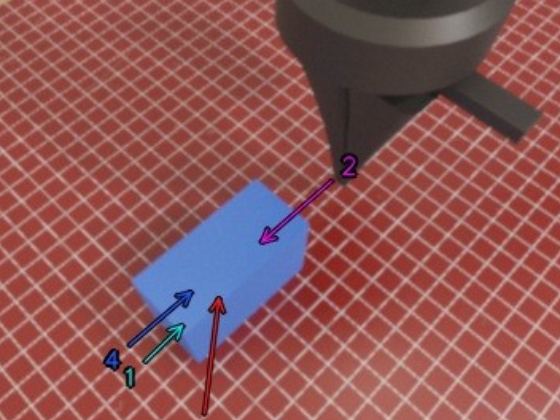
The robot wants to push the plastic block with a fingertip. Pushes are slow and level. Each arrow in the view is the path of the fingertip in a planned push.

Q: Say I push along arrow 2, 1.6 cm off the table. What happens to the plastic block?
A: It slides along with almost no turn.
